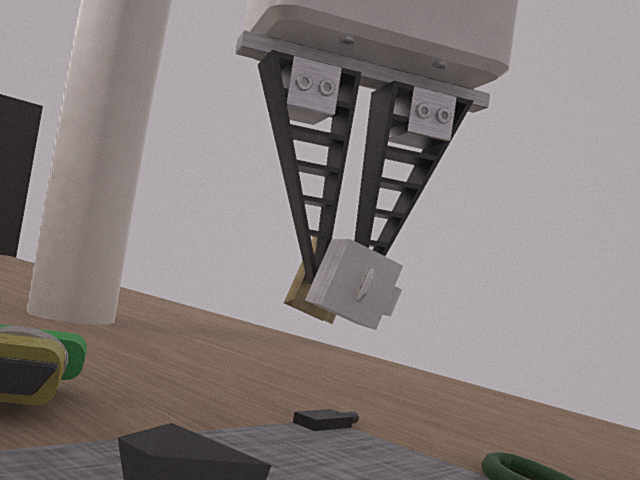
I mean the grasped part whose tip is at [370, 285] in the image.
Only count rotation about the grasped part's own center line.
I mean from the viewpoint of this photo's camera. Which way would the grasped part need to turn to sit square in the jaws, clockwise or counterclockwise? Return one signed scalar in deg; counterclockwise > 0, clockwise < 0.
16
